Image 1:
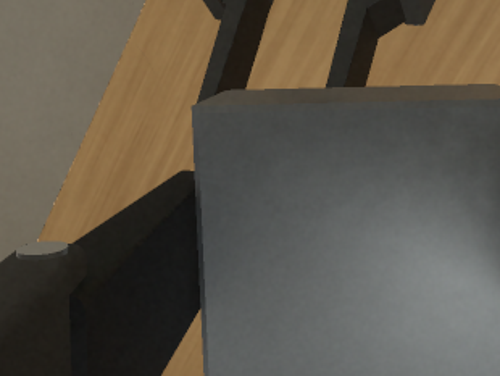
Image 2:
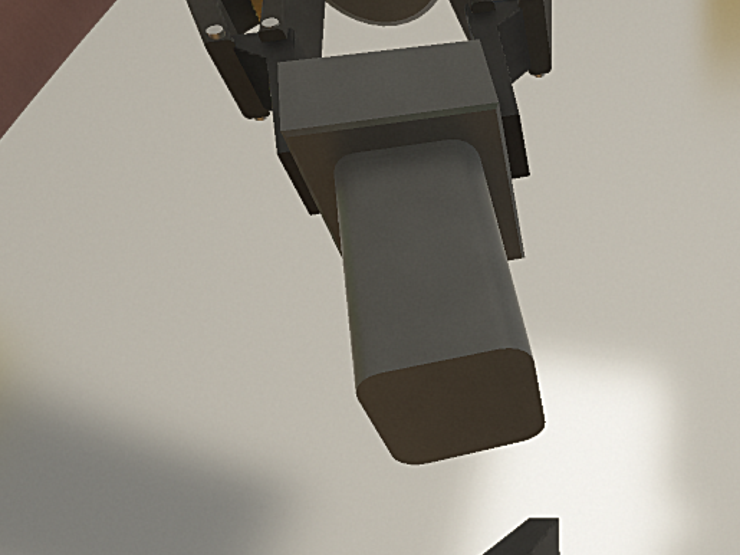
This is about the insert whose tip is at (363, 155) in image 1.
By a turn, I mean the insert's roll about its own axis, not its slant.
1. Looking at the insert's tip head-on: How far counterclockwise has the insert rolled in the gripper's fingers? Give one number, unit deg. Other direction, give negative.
-2
